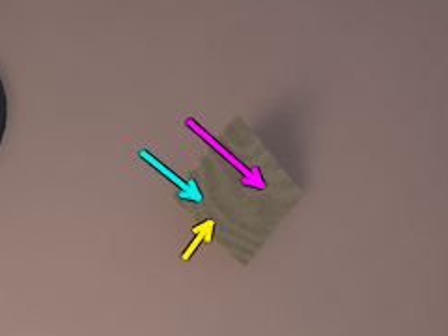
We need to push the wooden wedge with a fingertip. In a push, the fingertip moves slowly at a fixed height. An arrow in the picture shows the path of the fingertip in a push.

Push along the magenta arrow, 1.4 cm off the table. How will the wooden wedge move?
It slides, and turns clockwise by about 50° (seen from above).
